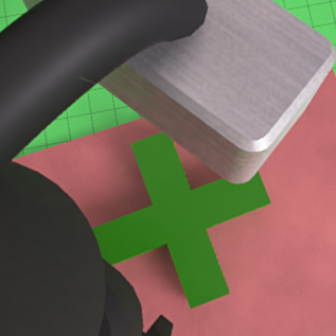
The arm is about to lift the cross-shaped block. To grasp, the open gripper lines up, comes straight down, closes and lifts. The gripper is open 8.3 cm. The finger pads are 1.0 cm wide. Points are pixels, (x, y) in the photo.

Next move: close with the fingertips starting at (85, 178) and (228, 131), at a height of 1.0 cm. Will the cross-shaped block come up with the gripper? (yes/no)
yes
